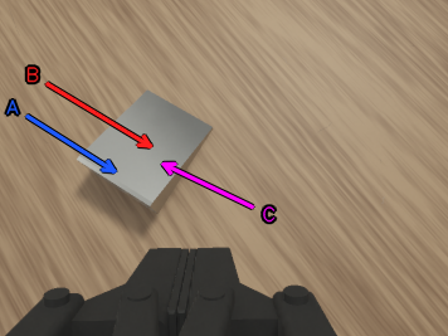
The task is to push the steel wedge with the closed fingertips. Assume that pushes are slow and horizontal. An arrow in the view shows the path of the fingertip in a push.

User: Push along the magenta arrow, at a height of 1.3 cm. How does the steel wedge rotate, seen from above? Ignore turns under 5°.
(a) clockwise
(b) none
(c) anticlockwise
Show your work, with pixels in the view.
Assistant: The push goes from (252, 206) to (163, 164).
In the view, it goes mostly left.
The center of mass is at (142, 156).
The push's line passes through the center of mass.
Pushing left, through the center of mass, slides it with almost no turn.
Answer: b
